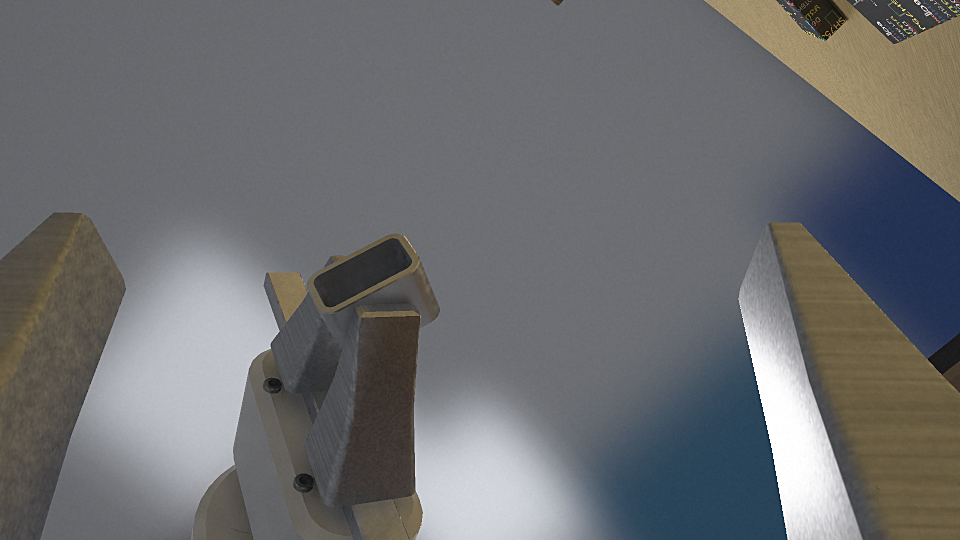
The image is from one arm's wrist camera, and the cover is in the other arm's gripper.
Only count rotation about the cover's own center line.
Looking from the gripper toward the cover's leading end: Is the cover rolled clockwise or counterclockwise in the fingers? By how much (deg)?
2° clockwise
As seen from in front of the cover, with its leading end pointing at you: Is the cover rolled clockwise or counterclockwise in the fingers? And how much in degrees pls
2° counterclockwise
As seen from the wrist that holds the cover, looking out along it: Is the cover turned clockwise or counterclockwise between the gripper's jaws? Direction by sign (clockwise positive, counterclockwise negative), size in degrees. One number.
2
